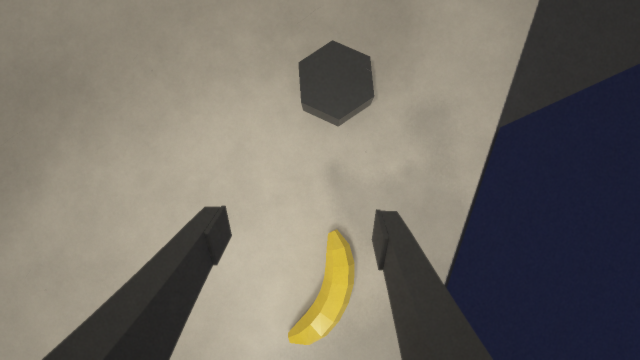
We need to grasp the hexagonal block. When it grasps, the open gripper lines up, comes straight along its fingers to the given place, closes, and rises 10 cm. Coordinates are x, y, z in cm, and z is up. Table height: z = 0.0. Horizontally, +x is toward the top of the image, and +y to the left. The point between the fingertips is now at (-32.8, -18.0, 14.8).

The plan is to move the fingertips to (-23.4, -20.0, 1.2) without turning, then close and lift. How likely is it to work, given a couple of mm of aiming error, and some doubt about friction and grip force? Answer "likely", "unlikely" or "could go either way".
unlikely
